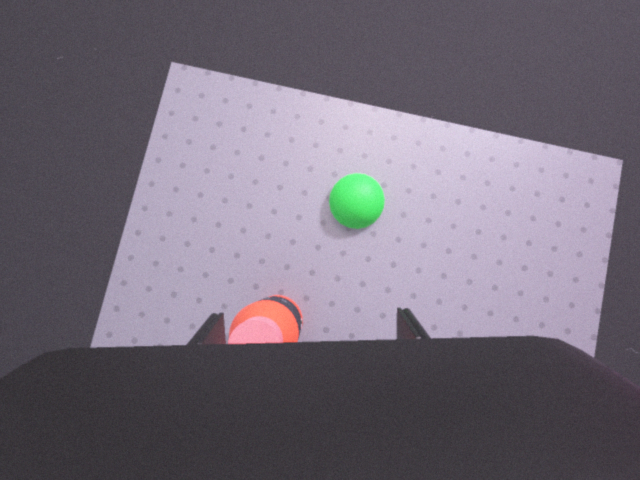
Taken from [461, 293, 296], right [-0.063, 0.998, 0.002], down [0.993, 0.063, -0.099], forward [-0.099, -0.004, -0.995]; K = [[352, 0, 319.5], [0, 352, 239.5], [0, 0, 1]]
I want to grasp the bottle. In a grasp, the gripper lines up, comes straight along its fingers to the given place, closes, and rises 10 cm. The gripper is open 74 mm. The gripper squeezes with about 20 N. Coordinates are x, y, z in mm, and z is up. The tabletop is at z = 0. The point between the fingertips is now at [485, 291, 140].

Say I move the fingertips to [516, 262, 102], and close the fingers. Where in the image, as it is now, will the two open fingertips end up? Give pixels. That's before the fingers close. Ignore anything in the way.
[185, 376] and [324, 373]

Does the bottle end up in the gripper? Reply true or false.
false

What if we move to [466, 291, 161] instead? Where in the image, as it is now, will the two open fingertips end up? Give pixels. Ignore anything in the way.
[215, 290] and [410, 285]

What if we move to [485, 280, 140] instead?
[199, 331] and [370, 327]
